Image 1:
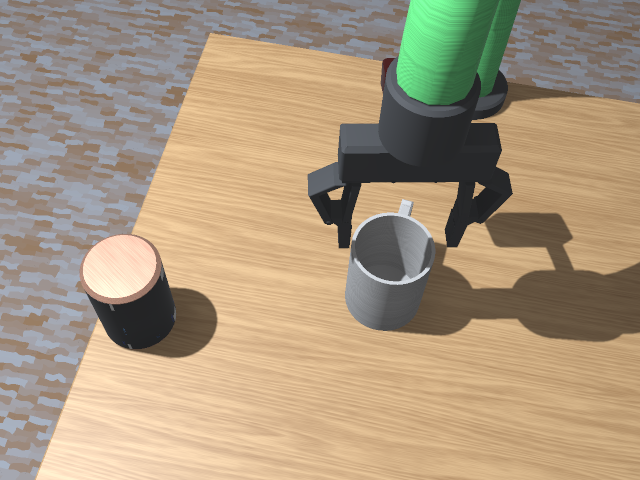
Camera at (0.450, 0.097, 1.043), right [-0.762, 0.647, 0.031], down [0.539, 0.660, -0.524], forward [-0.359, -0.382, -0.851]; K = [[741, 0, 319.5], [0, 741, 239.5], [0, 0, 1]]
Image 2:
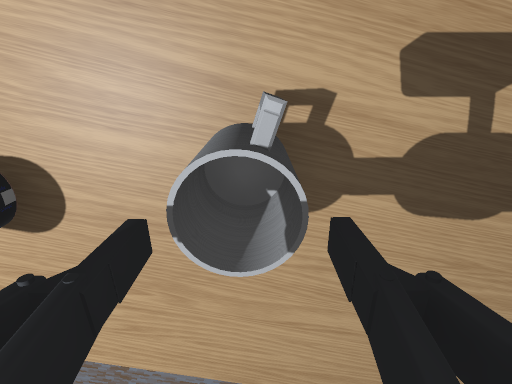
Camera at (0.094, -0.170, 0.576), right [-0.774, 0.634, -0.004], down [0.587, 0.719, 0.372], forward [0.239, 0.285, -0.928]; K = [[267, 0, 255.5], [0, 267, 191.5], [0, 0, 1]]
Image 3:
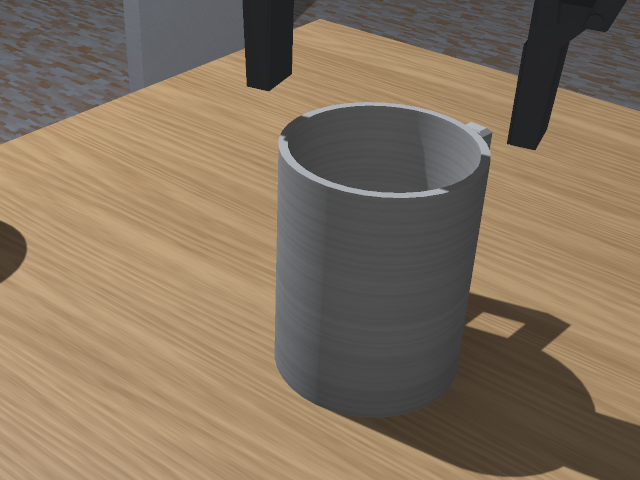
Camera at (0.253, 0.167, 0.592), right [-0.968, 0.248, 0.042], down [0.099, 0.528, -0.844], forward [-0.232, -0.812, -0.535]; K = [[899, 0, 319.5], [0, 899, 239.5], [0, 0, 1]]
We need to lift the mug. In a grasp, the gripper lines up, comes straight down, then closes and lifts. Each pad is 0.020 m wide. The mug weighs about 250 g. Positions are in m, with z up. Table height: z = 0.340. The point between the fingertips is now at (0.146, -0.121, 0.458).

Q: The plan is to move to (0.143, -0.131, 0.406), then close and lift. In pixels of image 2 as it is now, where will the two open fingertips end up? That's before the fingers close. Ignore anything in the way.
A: (170, 182) and (305, 181)

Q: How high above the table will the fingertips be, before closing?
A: 0.066 m

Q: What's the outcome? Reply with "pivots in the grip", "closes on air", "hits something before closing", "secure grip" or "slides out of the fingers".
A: secure grip
